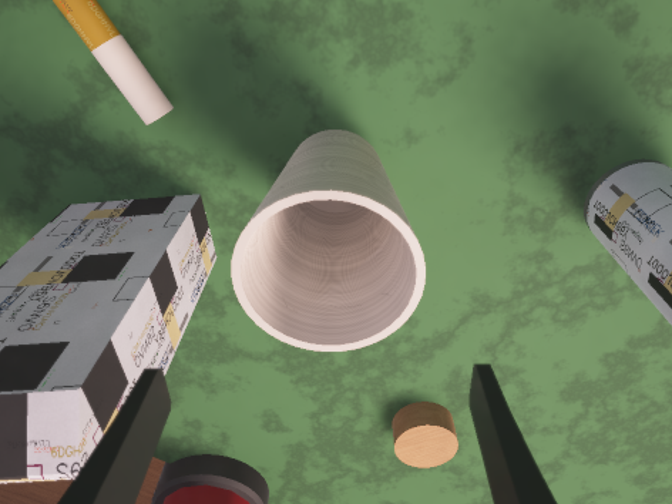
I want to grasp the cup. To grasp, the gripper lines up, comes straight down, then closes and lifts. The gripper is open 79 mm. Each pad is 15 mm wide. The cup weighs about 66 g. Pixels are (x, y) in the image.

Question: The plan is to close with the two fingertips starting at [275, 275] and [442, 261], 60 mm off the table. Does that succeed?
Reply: No.
